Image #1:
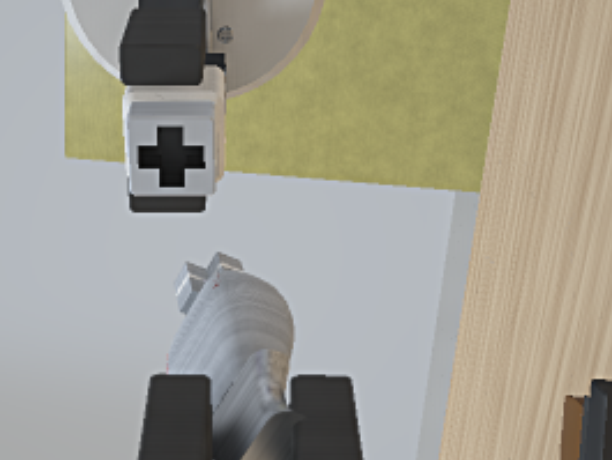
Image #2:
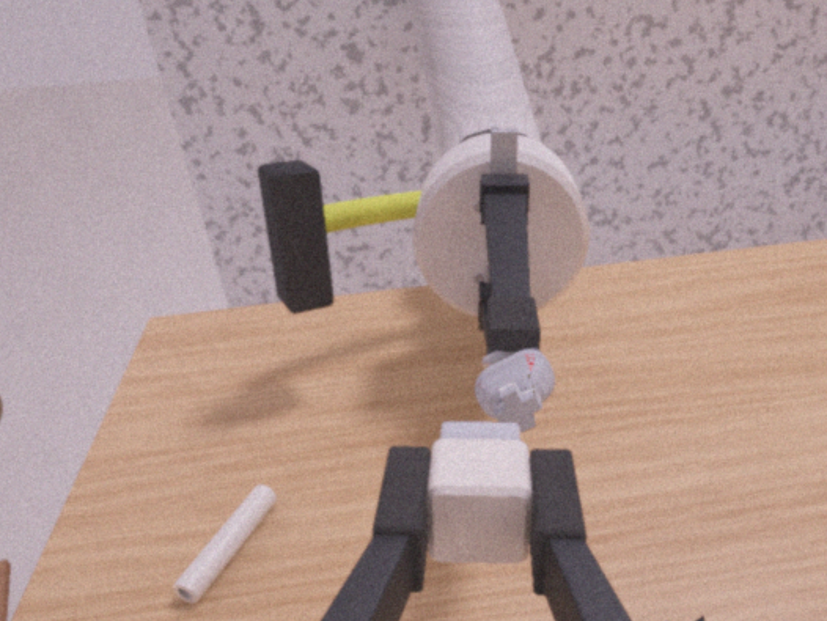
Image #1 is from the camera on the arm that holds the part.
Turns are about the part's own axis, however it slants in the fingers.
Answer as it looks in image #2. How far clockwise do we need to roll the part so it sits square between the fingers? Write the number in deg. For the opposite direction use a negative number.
29

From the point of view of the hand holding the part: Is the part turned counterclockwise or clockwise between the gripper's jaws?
Clockwise

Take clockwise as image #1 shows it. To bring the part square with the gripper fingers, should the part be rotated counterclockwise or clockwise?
Counterclockwise

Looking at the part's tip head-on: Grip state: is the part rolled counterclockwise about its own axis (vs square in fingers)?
Yes

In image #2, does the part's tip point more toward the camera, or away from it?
Toward
